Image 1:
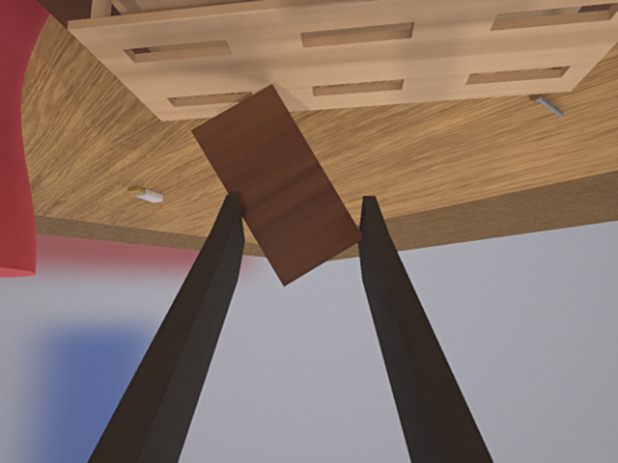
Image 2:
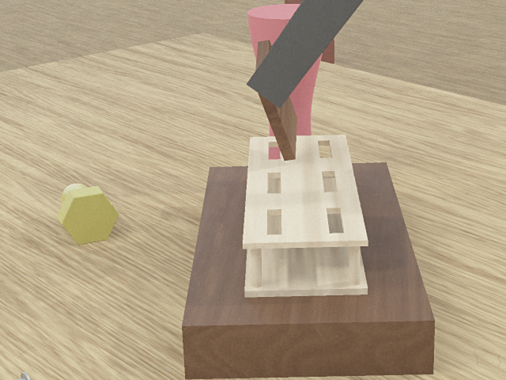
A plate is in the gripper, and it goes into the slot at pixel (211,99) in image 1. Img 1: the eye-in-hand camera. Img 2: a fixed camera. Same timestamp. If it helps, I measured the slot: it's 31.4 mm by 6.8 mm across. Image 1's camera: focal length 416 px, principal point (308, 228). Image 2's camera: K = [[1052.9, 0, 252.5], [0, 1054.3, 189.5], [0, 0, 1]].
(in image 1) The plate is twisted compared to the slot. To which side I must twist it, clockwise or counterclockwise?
Counterclockwise
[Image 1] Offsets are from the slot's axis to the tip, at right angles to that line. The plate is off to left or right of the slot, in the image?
Right
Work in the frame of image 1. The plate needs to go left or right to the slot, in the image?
Left
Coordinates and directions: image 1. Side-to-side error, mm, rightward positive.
7.4 mm
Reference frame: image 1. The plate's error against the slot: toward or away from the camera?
Toward
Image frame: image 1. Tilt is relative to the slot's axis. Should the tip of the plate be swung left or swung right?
It should be swung right.
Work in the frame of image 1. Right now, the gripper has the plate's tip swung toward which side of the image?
Left
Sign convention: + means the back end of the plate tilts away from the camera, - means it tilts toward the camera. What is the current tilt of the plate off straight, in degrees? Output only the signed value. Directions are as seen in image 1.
+4
